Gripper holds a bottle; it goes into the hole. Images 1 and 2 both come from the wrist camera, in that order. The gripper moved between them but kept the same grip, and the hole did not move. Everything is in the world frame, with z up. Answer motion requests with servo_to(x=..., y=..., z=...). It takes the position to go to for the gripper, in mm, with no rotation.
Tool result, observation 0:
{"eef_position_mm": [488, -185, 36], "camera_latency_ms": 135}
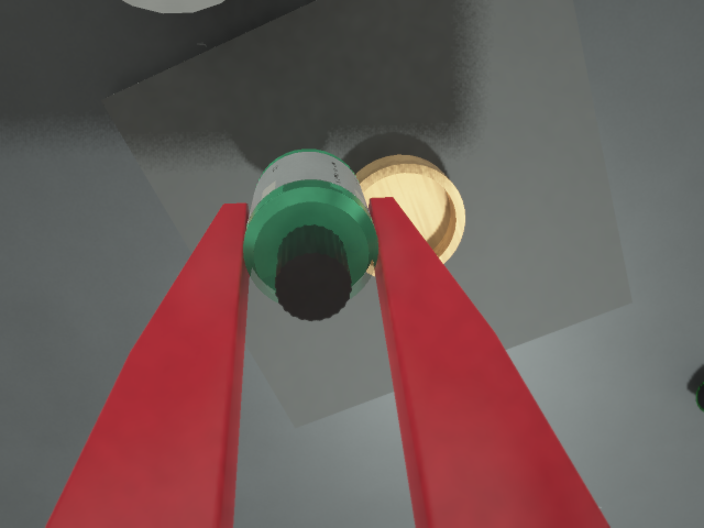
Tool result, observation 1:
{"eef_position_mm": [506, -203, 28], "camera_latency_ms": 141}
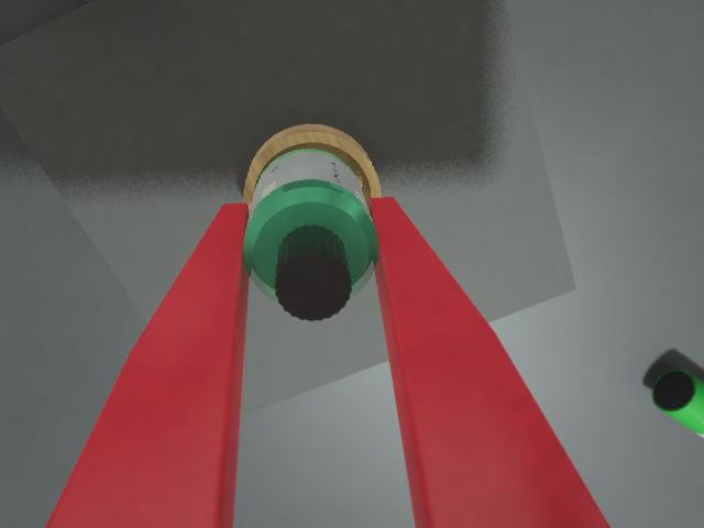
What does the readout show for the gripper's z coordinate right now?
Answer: 28 mm
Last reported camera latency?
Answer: 141 ms
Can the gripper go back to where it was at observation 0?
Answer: servo_to(x=488, y=-185, z=36)
